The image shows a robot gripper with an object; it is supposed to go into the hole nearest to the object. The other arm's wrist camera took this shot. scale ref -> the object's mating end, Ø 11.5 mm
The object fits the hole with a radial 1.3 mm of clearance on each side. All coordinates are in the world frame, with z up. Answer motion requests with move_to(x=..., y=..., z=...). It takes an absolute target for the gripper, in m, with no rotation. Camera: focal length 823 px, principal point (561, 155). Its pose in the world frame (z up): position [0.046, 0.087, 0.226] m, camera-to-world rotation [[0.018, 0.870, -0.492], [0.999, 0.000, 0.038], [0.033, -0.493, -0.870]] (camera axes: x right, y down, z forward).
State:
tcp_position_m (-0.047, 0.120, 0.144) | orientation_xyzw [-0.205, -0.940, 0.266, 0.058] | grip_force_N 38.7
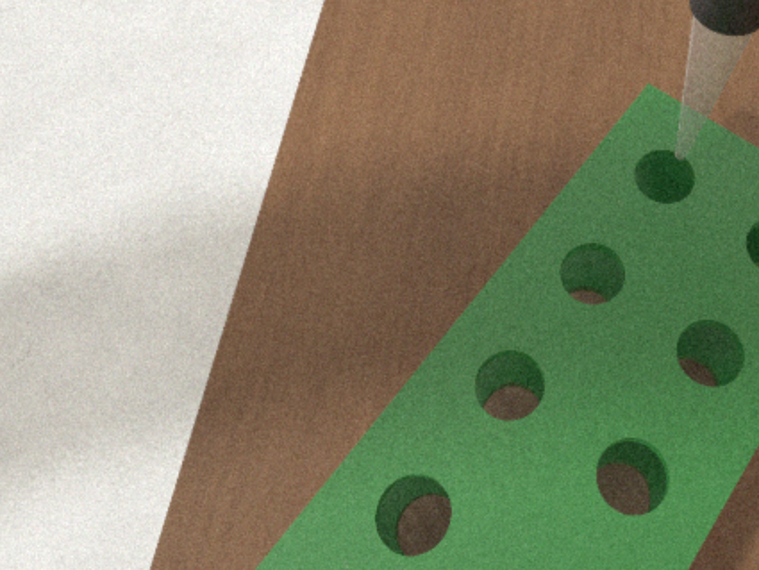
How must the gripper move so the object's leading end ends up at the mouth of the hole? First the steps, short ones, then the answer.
Now at (-0.047, 0.120, 0.144)
Move by (-0.001, -0.002, -0.011)
x: -0.047 - 0.001 = -0.048
y: 0.120 - 0.002 = 0.118
z: 0.144 - 0.011 = 0.133
Final answer: move_to(x=-0.048, y=0.118, z=0.133)
